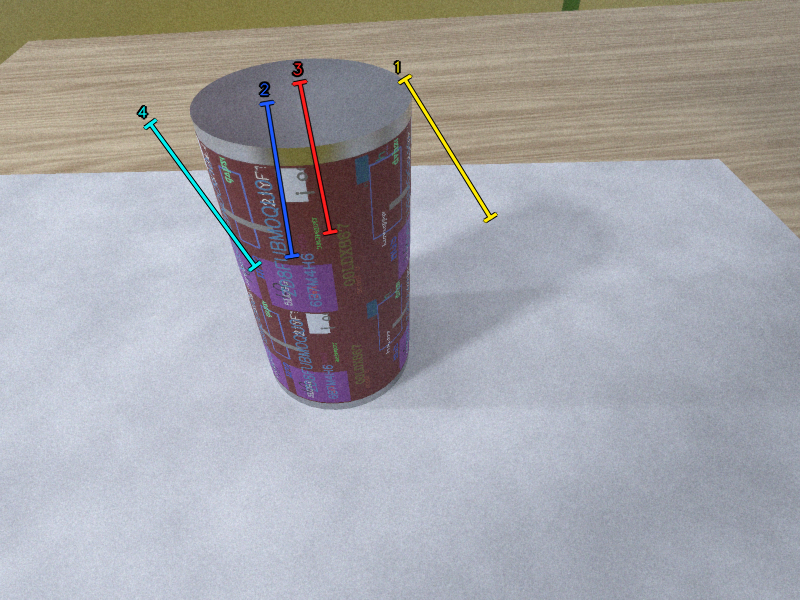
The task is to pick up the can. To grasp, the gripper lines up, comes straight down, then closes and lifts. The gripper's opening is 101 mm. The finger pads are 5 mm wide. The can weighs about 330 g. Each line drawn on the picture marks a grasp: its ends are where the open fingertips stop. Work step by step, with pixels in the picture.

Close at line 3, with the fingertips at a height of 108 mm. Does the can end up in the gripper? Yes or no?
Open fingertips: (299, 82) and (330, 232)
Way in: clear.
The fingers overlap it by 14 mm from their tips.
Width at the pads: 65 mm
Once gripped, the pads press on it head-on.
Weight: about 330 g
Center of mass: (326, 252), 1 mm horizontally from the middle of where it's gripped
The pads can hold that.
Answer: Yes
